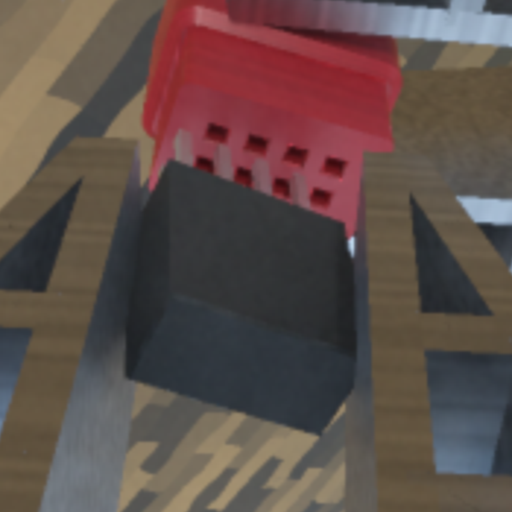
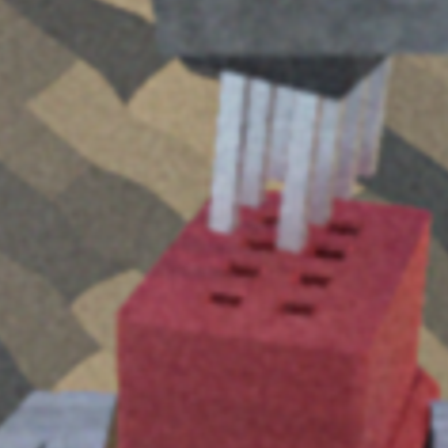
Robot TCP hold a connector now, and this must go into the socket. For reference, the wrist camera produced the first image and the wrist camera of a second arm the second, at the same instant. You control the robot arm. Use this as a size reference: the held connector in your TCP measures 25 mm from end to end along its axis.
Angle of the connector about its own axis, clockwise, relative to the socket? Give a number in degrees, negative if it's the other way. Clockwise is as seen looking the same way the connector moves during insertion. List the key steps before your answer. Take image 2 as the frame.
Across its tip, its midline runs from (255, 186) to (338, 209)
Matched to the socket, that would run from (253, 188) to (340, 206)
So it's rolled about 8° clockwise
So: +8

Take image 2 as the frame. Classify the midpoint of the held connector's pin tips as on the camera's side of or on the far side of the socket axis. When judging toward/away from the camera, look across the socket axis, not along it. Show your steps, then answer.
Image 2: tip at (296, 197), socket at (285, 259)
Image 1: tip at (232, 174), socket at (269, 167)
Let g be the gap along the axis, d the offset away from image 2's camera, and s the offset to the right in image 2
s ≈ 0.4 mm
In image 2 it looks 3.1 mm out along the axis: 0.93 g + 0.38 d = 3.1
In image 1 it looks -3.2 mm across the axis (right is positive): -1.0 d + 0.09 s = -3.2
Solving: g = 2.0 mm, d = 3.2 mm
So: Far side

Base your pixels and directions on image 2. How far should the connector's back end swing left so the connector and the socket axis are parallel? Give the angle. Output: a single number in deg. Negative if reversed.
+4

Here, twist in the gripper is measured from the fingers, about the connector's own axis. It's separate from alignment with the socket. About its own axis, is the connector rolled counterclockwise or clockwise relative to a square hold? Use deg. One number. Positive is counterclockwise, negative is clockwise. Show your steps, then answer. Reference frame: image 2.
Across its tip, its midline runs from (255, 186) to (338, 209)
Square in the fingers, that would run from (251, 193) to (341, 201)
So it's rolled about 24° clockwise
So: -24

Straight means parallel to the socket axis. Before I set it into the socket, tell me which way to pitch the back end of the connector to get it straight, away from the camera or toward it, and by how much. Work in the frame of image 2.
Away from the camera by 4°

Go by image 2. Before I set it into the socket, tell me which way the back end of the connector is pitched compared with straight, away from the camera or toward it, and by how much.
Toward the camera by 4°

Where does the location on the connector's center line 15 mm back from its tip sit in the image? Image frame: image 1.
(241, 280)

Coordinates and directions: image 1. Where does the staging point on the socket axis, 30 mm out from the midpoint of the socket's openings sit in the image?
(266, 425)

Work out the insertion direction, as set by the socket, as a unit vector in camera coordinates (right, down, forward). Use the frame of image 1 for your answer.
[0.00, -0.65, 0.76]

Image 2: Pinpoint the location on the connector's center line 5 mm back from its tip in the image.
(308, 101)

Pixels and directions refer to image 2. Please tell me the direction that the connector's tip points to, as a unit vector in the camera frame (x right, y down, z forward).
[-0.12, 0.78, 0.62]

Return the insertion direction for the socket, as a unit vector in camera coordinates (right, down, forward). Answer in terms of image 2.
[-0.05, 0.83, 0.56]

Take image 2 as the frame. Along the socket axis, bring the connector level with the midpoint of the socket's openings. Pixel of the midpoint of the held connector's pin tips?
(294, 236)

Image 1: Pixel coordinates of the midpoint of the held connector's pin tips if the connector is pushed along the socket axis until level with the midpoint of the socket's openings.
(232, 160)

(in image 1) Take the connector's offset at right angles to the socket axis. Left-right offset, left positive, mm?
3.2 mm

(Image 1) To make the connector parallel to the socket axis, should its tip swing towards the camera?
Yes

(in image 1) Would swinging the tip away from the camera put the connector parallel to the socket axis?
No
